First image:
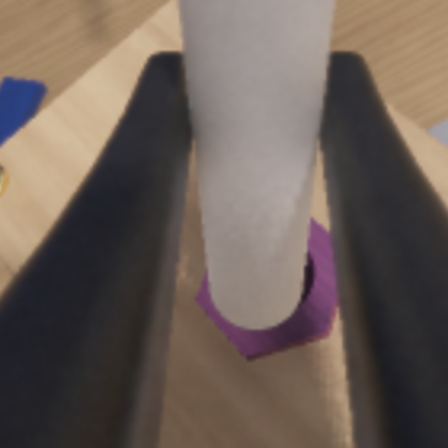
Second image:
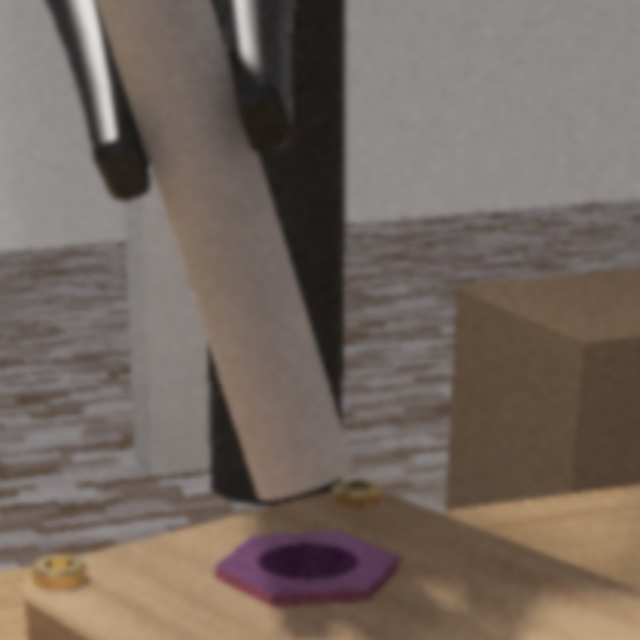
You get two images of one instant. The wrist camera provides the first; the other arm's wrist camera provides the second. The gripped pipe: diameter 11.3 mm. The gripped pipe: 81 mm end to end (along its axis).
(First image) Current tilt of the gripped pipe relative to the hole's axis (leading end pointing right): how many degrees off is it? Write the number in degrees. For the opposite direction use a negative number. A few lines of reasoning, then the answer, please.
Leading end at [255, 282]
50 mm back along its center line: [255, 75]
If it were straight, that would be at [75, 45]
The difference has a component of 174.7 px right
At about 11.37 px/mm, that's 174.7 / 11.37 = 15.4 mm
Its top leans asin(15.4 / 50) = 18° that way, so its leading end points left
=> -18
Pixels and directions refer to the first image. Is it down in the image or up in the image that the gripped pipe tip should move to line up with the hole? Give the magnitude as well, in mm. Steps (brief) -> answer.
Leading end at [255, 282], hole at [271, 276]
Gap along the axis ≈ 8.1 mm
Pushed straight in, it lands at [275, 308]
Its miss has a component of 32.4 px down in the image
Scale that way ≈ 7.41 px/mm
Offset = 32.4 / 7.41 = 4.4 mm
=> Up, 4.4 mm
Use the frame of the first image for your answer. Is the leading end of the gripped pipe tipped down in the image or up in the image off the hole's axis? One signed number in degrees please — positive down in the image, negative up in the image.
-5
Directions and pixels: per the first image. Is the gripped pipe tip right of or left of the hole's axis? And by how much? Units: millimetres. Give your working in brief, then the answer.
Leading end at [255, 282], hole at [271, 276]
Gap along the axis ≈ 8.1 mm
Pushed straight in, it lands at [275, 308]
Its miss has a component of 3.4 px right
Scale that way ≈ 7.51 px/mm
Offset = 3.4 / 7.51 = 0.5 mm
=> Right, 0.5 mm
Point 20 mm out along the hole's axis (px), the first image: [220, 205]
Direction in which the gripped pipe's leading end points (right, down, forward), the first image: [0.00, 0.56, 0.83]
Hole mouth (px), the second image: [307, 560]
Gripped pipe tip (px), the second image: [305, 481]
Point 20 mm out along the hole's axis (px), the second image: [309, 389]
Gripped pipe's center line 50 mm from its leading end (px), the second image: [164, 34]
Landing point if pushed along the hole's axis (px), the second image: [304, 547]
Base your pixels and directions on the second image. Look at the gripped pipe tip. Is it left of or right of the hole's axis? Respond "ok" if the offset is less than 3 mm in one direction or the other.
ok
